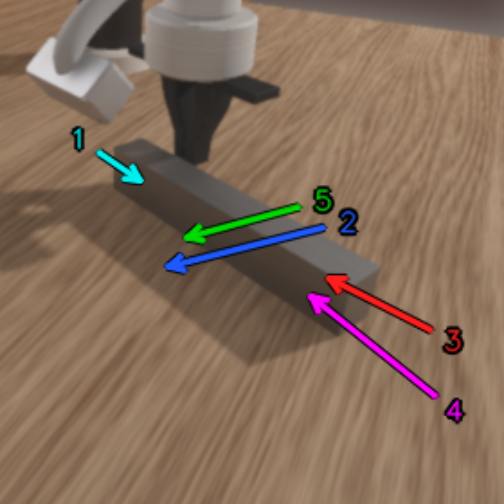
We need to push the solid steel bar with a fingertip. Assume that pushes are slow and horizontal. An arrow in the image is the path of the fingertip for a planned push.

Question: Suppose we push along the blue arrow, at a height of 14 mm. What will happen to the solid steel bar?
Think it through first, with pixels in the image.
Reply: The push goes from [323, 227] to [168, 266].
In the image, it goes mostly left.
The center of mass is at [223, 220].
The push's line passes below the center of mass.
Pushing left, below the center of mass, turns it clockwise.
Answer: It slides, and turns clockwise by about 45° (seen from above).
